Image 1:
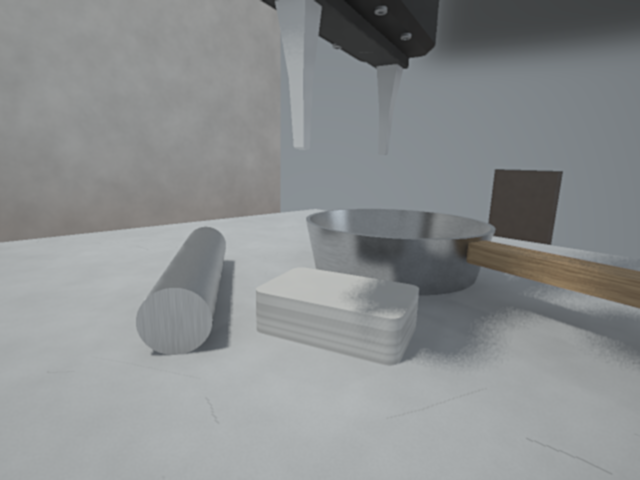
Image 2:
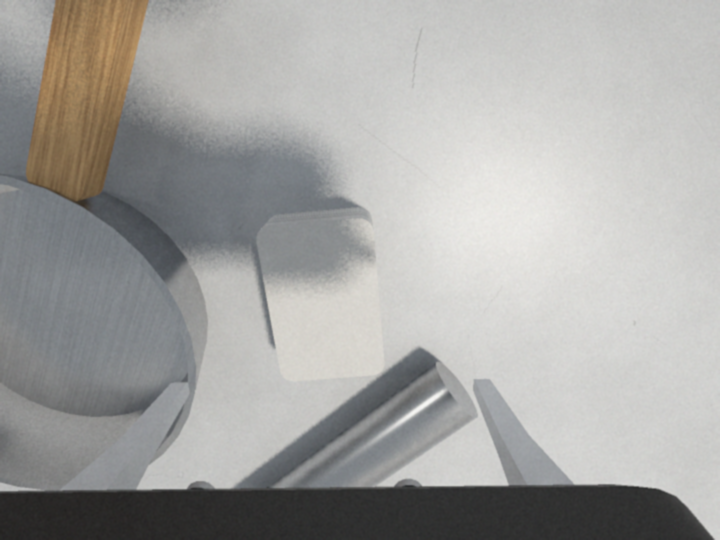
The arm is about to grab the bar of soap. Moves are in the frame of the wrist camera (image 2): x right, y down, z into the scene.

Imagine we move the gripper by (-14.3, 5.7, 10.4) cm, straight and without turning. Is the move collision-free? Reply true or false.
false

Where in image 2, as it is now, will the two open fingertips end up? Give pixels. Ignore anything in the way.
(8, 436) and (163, 435)

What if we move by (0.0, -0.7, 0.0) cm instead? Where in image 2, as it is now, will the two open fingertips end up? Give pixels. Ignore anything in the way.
(188, 365) and (473, 361)

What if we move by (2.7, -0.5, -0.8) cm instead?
(272, 378) and (577, 375)

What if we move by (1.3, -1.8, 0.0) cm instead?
(230, 327) and (514, 323)

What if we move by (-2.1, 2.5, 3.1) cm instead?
(167, 430) and (396, 428)
